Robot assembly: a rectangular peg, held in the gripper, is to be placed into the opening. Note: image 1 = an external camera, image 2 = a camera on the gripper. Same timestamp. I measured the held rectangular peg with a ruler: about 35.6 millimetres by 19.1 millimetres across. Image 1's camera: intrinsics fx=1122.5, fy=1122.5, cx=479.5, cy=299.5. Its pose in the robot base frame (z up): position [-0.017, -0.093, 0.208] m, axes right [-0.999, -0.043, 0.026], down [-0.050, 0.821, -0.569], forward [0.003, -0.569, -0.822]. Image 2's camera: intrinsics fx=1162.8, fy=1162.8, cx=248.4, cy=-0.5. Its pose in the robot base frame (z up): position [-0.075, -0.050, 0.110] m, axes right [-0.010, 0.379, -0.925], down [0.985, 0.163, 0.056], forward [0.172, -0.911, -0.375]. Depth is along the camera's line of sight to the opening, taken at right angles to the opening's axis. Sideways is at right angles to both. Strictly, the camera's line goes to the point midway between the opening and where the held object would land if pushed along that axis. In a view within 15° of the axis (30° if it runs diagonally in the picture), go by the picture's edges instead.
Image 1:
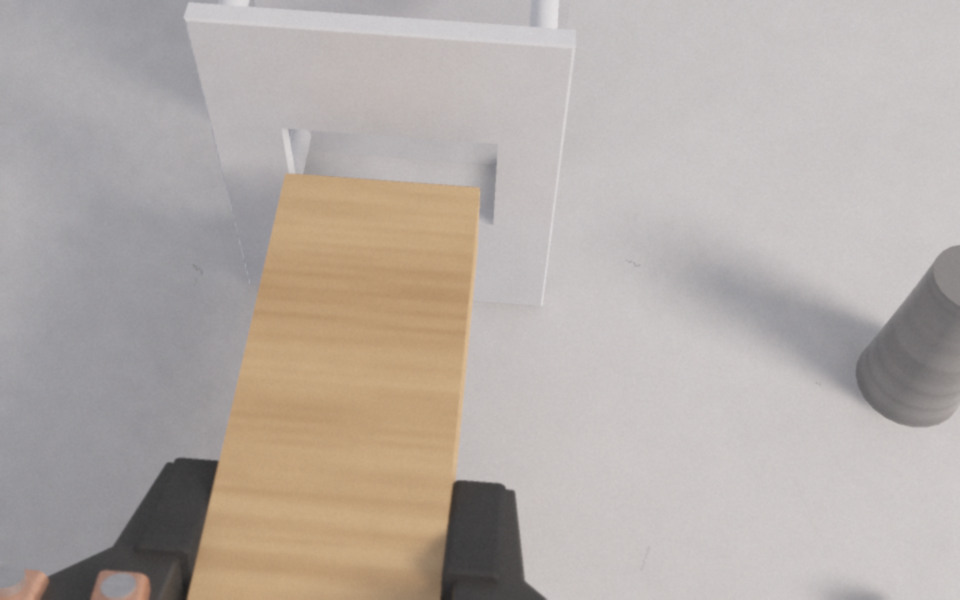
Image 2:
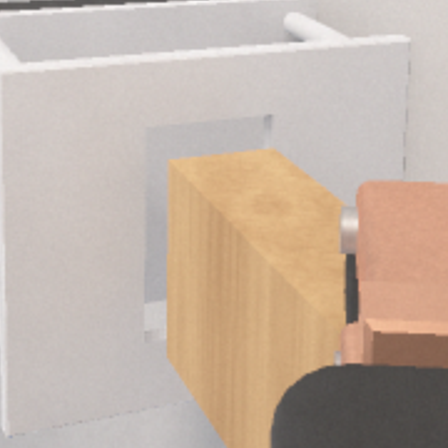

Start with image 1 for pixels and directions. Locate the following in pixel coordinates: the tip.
(385, 209)

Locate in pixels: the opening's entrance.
(391, 178)

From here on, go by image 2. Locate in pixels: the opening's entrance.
(208, 228)

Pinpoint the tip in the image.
(217, 249)

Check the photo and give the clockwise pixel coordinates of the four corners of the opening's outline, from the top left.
(145, 127), (273, 114), (267, 321), (144, 342)

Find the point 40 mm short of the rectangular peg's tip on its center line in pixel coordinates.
(317, 359)

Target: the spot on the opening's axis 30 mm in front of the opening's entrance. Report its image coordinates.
(275, 299)

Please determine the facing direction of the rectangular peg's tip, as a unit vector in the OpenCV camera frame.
[-0.38, -0.19, 0.91]

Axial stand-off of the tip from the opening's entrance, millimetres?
9.2 mm

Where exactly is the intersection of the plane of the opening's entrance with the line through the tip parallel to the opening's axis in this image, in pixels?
(199, 229)

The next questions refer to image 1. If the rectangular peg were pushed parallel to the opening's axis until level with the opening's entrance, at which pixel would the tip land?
(391, 172)

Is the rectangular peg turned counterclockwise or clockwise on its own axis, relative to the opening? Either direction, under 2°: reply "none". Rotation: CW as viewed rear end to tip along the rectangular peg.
none

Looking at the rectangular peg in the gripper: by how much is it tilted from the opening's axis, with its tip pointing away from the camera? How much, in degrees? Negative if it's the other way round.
0

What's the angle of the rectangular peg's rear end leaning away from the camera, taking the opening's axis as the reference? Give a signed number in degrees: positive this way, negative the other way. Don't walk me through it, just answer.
0

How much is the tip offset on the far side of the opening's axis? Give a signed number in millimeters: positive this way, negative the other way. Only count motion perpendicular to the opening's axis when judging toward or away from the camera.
-1.7

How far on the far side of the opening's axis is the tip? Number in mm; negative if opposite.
-1.7

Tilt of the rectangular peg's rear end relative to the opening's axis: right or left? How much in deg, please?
0°

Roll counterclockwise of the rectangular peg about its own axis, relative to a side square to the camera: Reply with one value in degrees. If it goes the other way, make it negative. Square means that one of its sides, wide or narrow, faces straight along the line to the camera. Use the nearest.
8

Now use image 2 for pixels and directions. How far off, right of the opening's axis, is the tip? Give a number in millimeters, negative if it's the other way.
-1.4

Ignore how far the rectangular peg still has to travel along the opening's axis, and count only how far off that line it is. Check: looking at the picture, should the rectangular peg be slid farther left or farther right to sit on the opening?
Farther right
